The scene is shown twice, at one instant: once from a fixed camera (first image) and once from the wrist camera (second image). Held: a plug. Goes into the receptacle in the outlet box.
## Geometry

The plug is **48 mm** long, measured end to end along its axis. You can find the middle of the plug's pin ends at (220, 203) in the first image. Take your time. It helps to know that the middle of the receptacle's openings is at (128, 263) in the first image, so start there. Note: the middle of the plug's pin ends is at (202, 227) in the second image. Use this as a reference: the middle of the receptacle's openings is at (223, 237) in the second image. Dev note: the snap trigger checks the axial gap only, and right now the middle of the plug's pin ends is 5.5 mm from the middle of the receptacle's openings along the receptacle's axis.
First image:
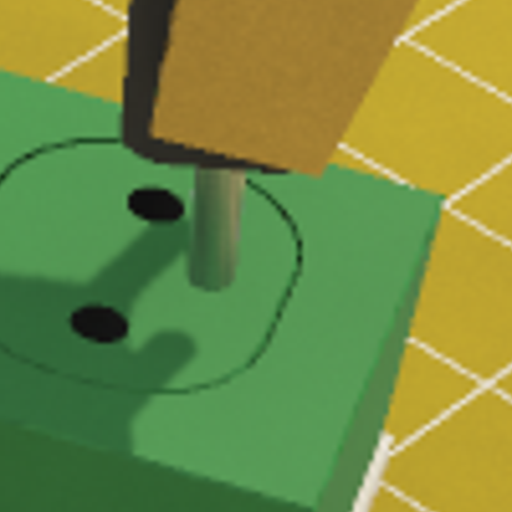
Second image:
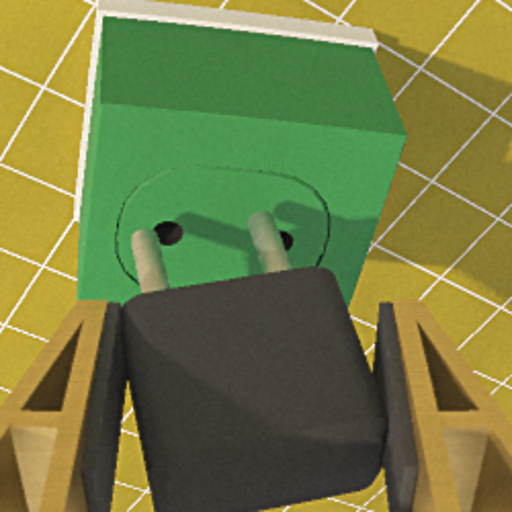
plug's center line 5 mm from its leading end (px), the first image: (223, 163)
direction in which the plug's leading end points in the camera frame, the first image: [0.07, 0.62, 0.78]
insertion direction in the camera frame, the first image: [-0.06, 0.70, 0.72]
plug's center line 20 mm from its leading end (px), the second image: (228, 321)
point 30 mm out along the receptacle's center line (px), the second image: (240, 367)
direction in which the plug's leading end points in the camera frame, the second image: [-0.23, -0.75, 0.62]
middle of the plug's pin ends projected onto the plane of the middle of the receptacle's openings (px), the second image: (199, 206)
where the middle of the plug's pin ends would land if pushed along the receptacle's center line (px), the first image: (209, 251)

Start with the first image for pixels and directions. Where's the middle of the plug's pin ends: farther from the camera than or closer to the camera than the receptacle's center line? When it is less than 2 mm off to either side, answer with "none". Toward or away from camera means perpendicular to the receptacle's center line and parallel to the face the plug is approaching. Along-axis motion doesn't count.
farther

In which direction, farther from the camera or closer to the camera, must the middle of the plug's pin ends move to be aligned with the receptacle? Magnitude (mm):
4 mm closer

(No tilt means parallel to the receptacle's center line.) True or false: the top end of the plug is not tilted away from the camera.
True

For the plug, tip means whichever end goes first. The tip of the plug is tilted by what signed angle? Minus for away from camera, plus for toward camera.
-7.7°

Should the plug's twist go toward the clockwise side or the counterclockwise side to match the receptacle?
clockwise

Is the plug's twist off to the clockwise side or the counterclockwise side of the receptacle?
counterclockwise

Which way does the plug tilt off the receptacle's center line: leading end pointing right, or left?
right

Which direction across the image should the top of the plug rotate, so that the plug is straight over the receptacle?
Right
